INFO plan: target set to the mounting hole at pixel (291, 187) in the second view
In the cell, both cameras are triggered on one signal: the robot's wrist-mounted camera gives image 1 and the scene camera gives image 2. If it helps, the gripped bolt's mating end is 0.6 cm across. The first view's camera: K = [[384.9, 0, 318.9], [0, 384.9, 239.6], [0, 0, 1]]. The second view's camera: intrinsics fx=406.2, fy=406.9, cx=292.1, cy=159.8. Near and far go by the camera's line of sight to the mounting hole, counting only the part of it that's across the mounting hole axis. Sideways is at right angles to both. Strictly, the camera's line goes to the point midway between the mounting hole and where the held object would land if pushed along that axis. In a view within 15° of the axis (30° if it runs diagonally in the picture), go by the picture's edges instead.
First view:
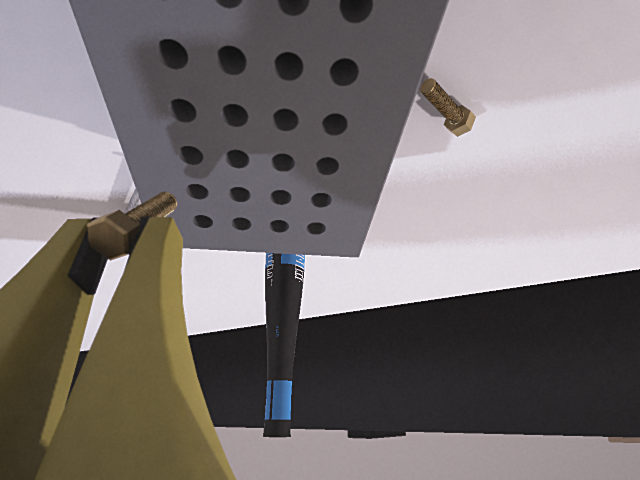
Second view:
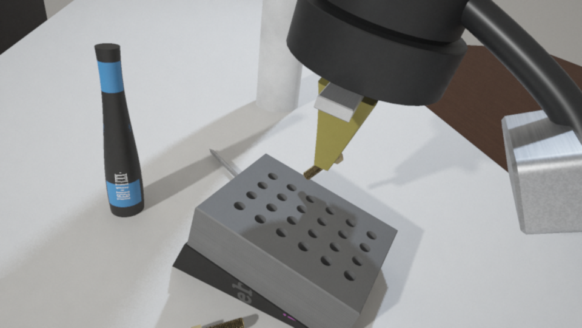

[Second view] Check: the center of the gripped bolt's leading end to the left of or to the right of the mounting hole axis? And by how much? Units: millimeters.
5.7 mm right
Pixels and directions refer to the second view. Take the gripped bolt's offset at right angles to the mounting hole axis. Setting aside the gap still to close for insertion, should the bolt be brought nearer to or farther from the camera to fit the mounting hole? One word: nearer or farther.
nearer
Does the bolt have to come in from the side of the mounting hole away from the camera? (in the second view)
Yes
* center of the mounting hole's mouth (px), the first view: (197, 191)
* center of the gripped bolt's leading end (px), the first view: (167, 201)
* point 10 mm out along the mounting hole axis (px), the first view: (191, 216)
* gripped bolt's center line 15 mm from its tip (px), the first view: (136, 221)
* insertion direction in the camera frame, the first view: [-0.02, -0.79, 0.61]
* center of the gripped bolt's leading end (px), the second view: (306, 176)
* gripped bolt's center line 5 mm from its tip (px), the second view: (312, 171)
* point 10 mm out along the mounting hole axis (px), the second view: (296, 175)
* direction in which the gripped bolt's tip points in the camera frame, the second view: [-0.72, 0.55, 0.41]
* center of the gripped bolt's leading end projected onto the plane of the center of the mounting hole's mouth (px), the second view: (301, 186)
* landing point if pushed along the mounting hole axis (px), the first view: (174, 179)
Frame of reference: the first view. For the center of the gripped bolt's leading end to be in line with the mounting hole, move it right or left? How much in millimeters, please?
7.1 mm right
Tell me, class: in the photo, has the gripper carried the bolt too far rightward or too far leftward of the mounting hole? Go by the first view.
It has carried it too far leftward.
